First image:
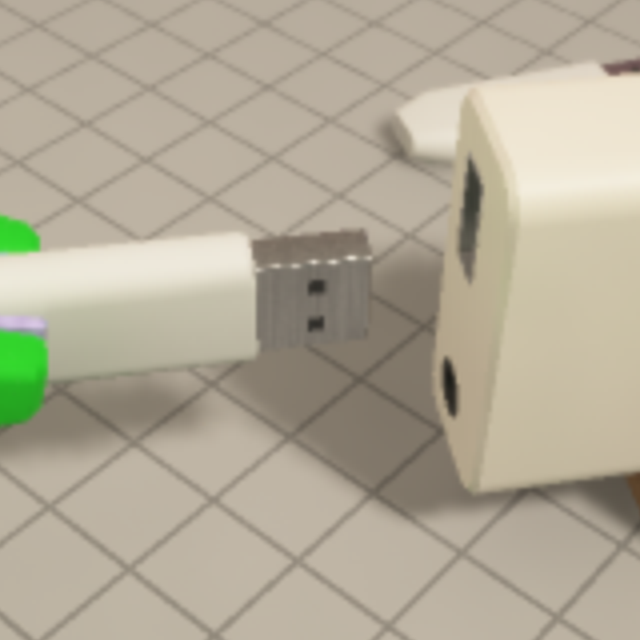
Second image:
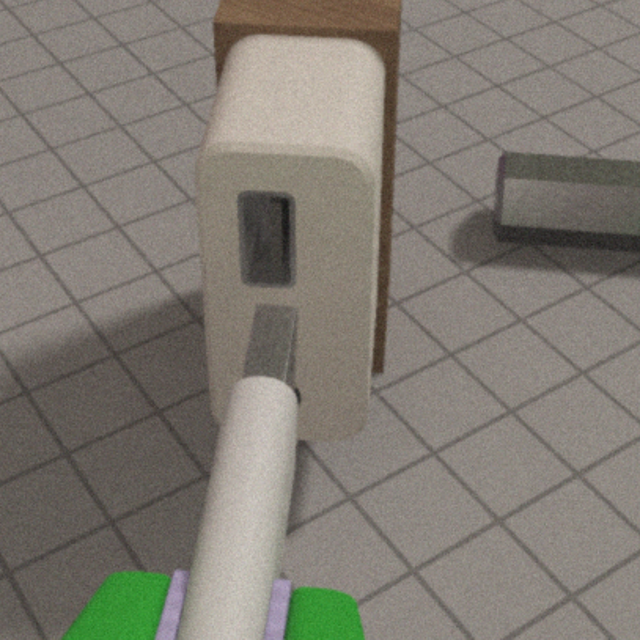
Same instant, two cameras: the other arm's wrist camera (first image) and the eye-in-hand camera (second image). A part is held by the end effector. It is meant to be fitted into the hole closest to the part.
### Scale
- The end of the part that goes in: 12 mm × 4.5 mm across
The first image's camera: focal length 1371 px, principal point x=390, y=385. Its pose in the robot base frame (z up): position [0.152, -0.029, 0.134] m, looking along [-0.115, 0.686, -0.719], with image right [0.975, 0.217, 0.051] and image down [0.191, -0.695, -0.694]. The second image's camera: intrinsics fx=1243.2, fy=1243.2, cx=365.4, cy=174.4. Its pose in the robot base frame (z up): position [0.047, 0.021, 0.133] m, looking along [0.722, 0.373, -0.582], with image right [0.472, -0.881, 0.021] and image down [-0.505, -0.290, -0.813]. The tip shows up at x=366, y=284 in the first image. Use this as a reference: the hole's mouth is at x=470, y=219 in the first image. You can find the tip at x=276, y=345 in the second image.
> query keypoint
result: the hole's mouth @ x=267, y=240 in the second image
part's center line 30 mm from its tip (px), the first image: x=72, y=316
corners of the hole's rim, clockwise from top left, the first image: x=469, y=154, x=482, y=186, x=470, y=282, x=458, y=250
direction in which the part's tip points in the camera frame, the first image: [0.98, -0.12, 0.18]
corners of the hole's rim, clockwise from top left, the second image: x=242, y=194, x=289, y=197, x=290, y=284, x=246, y=281
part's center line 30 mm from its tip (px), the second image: x=236, y=578
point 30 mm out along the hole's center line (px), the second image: x=228, y=439
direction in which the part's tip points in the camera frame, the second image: [0.06, -0.58, 0.81]
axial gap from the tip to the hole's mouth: 11 mm
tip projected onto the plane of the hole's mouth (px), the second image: x=287, y=278
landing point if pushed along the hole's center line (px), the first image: x=470, y=273
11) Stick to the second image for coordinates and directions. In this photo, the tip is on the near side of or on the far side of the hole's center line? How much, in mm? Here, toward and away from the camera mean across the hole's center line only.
far side, 5 mm
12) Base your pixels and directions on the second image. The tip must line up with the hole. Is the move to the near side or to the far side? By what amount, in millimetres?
near side, 5 mm
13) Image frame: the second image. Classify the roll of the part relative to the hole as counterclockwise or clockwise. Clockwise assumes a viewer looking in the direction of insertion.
clockwise
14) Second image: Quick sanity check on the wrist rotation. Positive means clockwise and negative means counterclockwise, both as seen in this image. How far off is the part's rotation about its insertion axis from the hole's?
2.4°
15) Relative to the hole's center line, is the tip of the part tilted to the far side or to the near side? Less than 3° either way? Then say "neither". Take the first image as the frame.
neither
